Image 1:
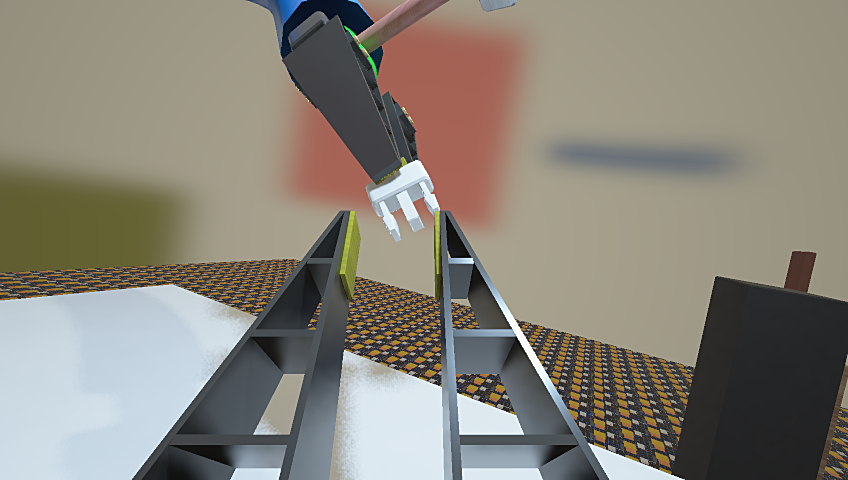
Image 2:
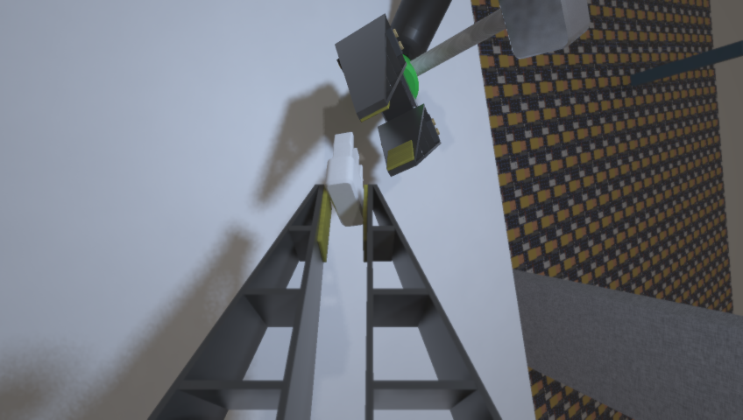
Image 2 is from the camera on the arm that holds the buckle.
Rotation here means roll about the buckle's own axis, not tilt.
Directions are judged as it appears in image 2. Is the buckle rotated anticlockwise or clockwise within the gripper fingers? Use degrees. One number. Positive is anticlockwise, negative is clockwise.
11
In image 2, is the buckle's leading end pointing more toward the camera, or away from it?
Away
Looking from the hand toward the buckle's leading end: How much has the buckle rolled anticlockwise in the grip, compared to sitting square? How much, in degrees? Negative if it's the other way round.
11
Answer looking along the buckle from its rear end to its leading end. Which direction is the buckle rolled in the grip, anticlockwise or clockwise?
Anticlockwise
